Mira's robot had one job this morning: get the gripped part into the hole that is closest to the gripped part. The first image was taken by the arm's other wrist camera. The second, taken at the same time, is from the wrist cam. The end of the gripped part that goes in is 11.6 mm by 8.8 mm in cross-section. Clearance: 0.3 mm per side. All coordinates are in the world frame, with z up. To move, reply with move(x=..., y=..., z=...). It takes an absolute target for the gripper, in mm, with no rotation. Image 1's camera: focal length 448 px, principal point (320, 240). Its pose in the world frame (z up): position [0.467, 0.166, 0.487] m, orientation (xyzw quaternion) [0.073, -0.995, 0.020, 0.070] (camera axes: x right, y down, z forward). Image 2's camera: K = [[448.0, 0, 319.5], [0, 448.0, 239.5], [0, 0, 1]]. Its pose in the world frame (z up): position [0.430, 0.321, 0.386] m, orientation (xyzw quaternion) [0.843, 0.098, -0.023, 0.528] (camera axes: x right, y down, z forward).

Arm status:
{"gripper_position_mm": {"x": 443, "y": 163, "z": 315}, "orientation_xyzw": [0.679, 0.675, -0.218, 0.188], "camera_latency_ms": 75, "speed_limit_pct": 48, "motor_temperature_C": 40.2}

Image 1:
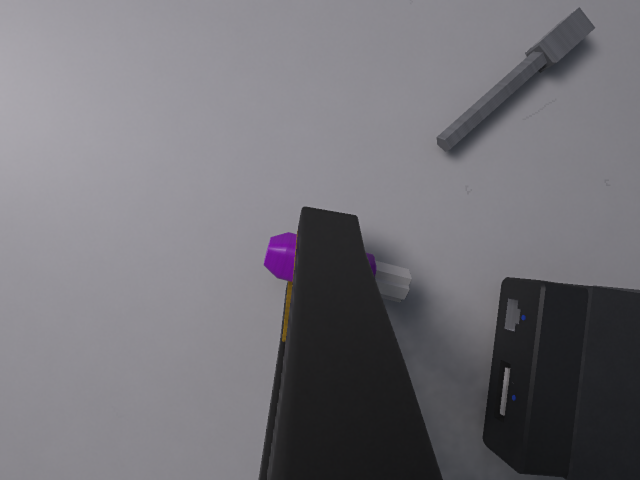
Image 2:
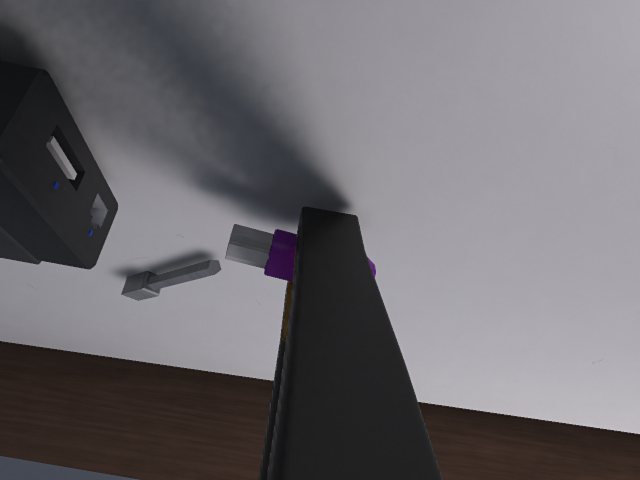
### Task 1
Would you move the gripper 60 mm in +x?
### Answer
move(x=503, y=163, z=315)
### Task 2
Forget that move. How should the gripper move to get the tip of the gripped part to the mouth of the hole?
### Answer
move(x=398, y=168, z=315)
